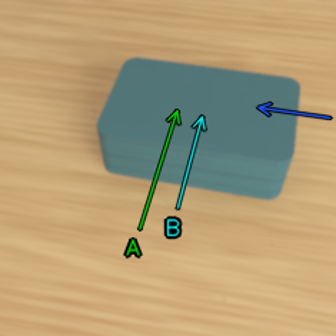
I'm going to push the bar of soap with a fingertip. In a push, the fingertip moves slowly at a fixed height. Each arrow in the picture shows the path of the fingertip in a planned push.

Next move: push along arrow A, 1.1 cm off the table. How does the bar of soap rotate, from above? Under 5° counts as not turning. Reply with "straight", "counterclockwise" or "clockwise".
clockwise
